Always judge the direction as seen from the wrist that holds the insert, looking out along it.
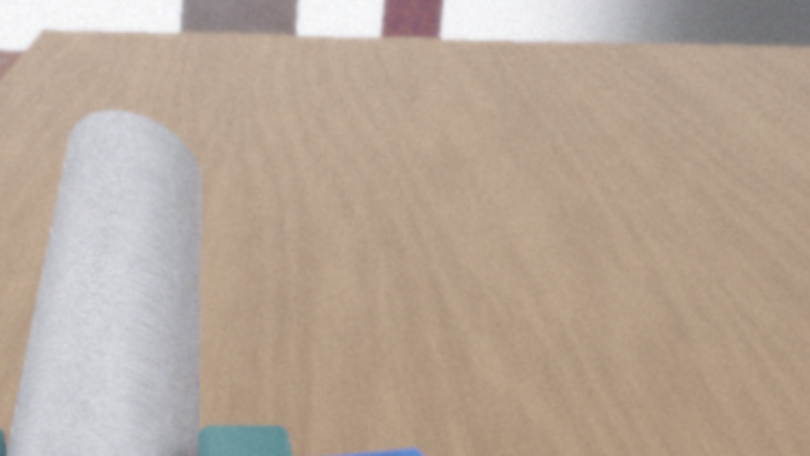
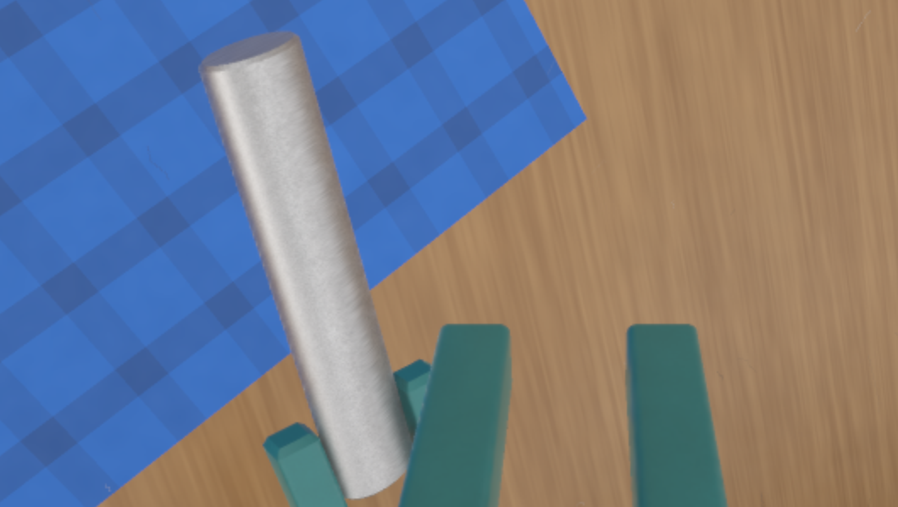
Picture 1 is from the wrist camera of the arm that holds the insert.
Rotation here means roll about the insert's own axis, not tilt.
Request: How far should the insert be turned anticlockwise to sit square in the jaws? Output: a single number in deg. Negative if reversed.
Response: 30.3
